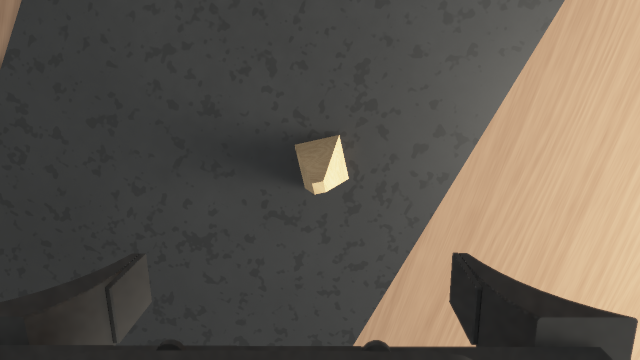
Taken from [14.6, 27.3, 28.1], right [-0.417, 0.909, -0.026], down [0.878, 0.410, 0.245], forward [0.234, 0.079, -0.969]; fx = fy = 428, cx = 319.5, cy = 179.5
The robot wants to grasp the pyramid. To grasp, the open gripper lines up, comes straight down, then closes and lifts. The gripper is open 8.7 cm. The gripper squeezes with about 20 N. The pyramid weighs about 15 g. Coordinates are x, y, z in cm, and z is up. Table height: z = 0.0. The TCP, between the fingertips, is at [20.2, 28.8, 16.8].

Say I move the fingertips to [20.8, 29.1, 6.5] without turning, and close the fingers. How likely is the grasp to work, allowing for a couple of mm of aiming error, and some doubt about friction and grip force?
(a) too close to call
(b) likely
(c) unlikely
a

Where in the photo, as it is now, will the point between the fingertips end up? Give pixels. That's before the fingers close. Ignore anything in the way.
[313, 197]

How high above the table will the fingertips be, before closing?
6.5 cm

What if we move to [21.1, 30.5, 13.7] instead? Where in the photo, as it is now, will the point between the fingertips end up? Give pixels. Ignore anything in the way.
[337, 275]

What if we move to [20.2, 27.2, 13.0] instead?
[267, 212]
